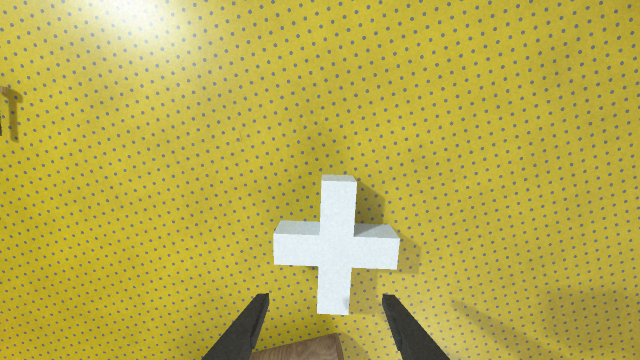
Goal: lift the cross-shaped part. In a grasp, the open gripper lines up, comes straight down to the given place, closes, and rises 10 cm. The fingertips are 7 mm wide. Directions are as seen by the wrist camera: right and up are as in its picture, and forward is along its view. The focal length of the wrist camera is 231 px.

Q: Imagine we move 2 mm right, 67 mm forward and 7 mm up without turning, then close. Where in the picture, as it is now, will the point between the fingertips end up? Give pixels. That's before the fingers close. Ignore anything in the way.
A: (325, 250)

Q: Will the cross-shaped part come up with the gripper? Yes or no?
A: No
